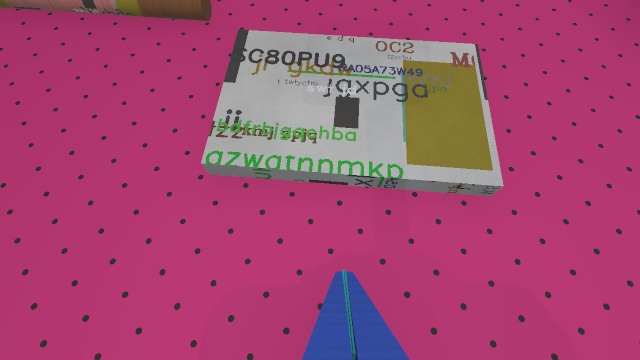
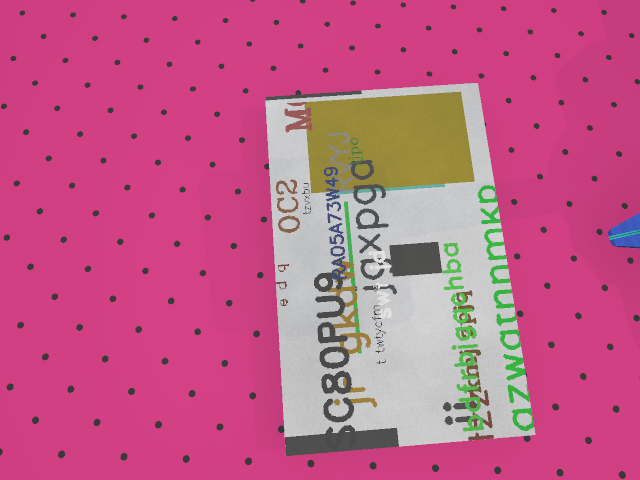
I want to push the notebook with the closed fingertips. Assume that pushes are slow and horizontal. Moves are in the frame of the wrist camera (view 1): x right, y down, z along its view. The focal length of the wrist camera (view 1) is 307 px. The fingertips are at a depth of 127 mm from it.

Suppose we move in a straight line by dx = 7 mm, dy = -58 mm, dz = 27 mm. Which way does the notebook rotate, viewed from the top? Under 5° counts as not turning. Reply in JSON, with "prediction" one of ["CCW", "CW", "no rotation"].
{"prediction": "no rotation"}
